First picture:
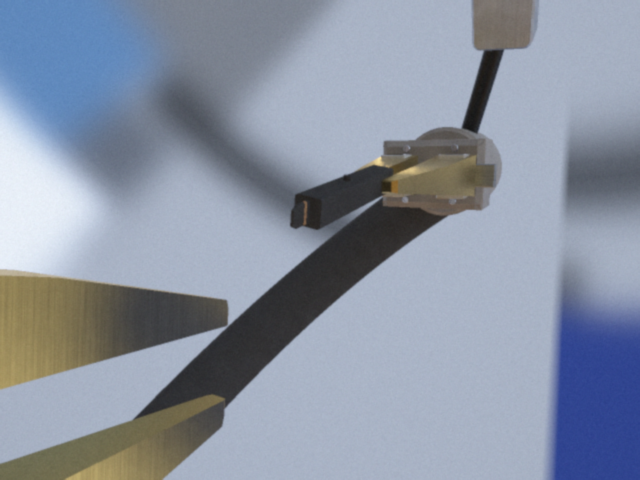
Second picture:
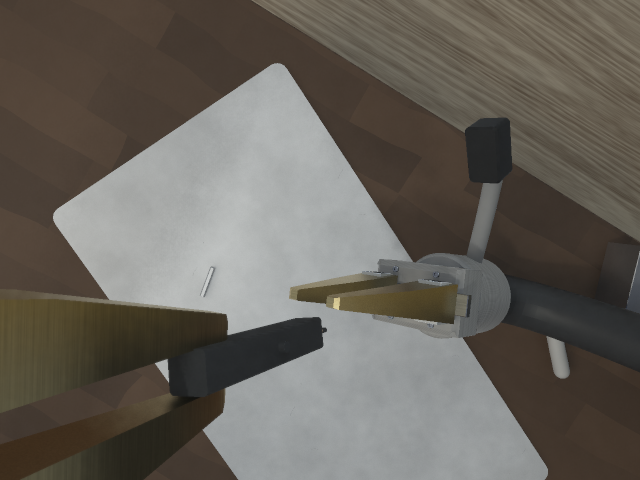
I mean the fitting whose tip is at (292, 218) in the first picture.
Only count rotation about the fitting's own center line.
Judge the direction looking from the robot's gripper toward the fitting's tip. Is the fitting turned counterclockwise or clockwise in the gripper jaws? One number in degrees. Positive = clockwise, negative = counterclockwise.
-10
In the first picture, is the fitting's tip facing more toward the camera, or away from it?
Toward
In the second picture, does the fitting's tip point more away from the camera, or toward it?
Away
